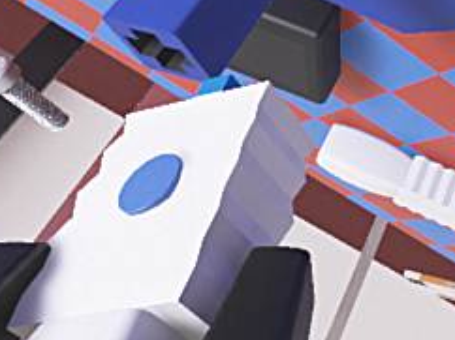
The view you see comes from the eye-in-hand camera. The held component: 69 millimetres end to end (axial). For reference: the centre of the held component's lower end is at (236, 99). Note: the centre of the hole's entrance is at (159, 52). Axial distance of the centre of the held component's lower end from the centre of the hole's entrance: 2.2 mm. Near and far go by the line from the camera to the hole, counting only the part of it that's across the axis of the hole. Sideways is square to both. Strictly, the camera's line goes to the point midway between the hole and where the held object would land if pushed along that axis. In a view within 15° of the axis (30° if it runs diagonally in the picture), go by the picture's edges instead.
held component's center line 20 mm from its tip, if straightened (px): (153, 228)

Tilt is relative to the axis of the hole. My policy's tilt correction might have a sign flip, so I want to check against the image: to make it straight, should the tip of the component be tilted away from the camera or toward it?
The tip should be tilted toward the camera.

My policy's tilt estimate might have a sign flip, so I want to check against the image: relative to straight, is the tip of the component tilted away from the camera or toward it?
The tip is tilted away from the camera.

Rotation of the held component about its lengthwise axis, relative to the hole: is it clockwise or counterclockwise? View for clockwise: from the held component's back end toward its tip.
counterclockwise

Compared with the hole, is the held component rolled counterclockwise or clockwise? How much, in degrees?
counterclockwise, 14 degrees
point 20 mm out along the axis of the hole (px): (66, 170)

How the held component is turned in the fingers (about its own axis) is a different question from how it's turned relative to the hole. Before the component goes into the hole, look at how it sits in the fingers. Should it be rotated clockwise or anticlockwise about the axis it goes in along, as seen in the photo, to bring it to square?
It should be rotated clockwise.

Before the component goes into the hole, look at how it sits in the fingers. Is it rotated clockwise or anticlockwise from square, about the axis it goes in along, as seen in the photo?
It's rotated anticlockwise from square.
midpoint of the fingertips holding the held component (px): (155, 267)

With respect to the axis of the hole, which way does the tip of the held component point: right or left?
left
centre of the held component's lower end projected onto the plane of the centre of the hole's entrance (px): (244, 87)
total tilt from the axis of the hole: 21 degrees
